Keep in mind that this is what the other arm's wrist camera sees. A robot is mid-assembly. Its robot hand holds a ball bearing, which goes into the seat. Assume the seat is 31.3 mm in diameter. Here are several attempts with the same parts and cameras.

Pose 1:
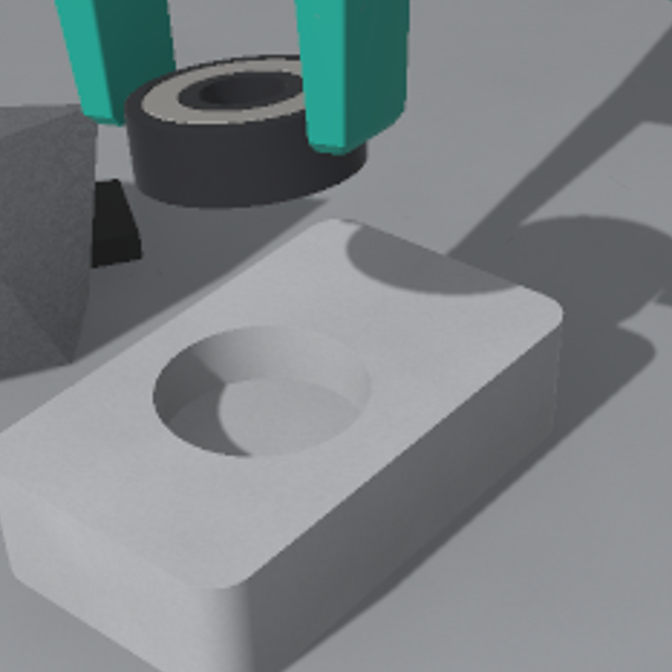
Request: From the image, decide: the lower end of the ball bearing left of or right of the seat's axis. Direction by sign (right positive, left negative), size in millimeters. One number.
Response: +0.6
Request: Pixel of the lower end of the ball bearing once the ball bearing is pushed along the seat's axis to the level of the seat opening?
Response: (264, 367)

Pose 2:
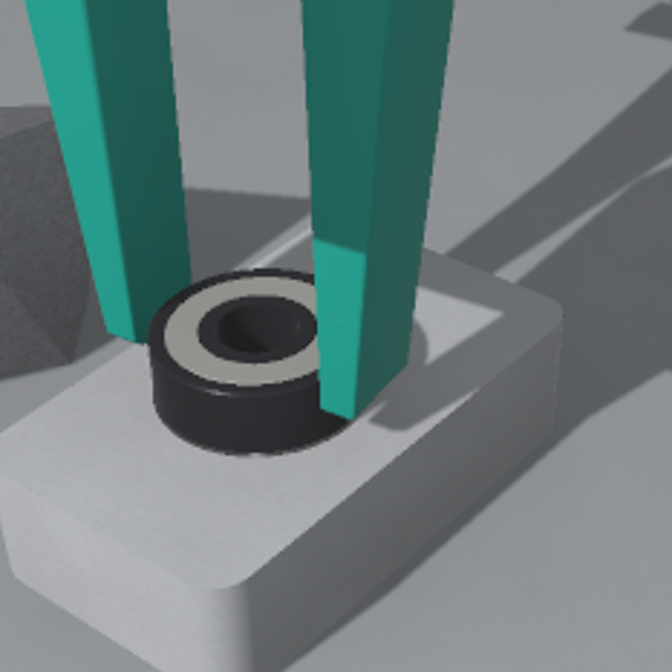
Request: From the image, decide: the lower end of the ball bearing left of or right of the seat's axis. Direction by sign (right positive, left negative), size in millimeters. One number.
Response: 0.0
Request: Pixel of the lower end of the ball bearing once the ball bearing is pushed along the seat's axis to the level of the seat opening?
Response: (261, 388)

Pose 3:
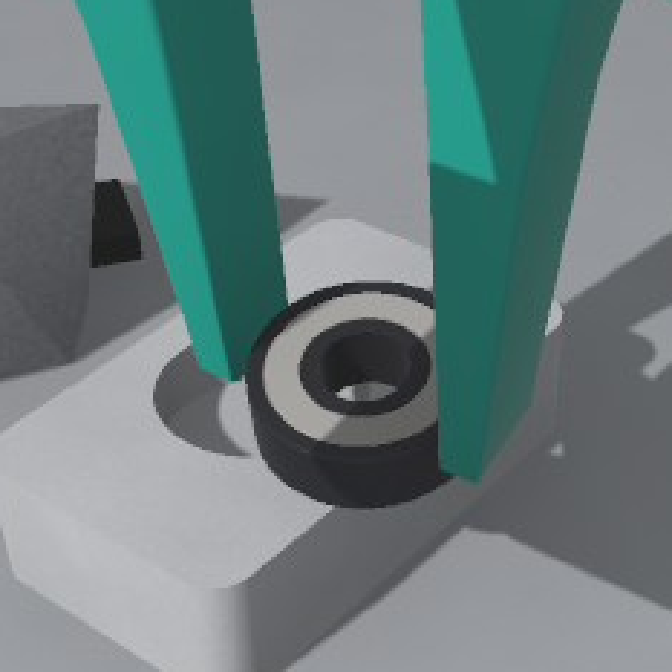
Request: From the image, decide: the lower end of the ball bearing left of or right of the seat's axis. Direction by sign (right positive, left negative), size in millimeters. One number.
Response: +14.6
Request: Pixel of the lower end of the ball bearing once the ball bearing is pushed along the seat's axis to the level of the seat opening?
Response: (368, 452)

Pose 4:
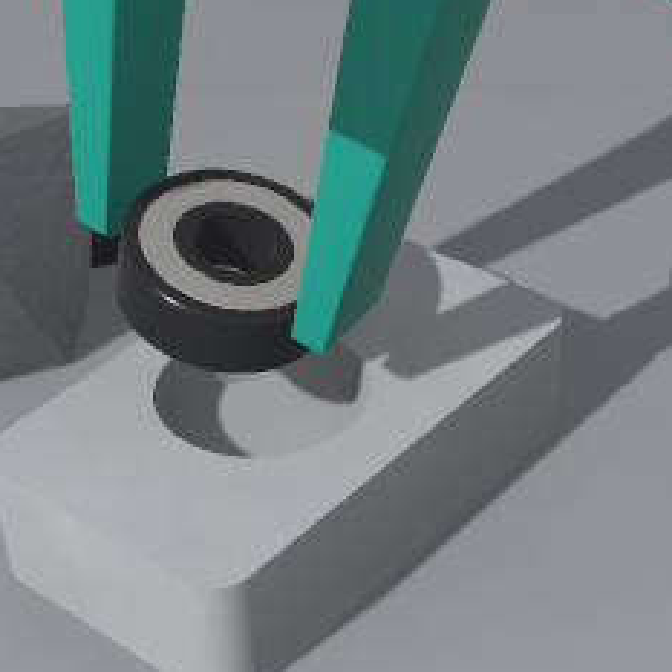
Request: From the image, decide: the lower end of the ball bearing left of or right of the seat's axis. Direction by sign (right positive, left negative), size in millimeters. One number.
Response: -4.4
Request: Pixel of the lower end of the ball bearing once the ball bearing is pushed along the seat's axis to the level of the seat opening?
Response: (228, 357)

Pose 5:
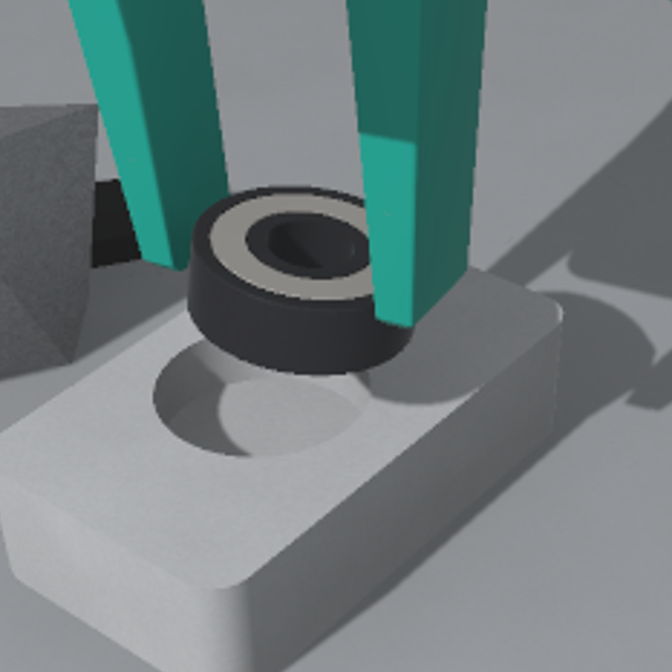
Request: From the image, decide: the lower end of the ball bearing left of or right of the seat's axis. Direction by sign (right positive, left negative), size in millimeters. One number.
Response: +6.1
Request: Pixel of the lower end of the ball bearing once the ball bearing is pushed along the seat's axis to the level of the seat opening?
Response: (305, 405)

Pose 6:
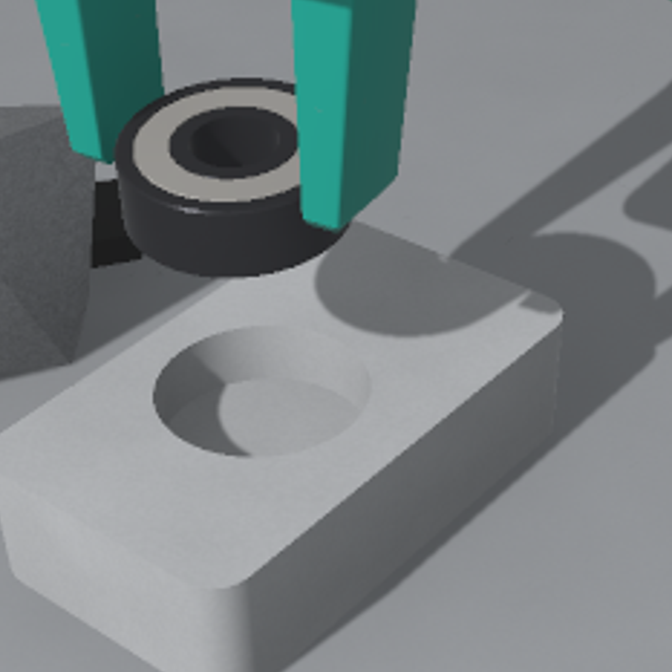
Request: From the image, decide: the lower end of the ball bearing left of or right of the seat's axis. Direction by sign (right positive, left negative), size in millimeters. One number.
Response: -1.3
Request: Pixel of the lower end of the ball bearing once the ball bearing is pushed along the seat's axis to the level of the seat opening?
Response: (251, 377)
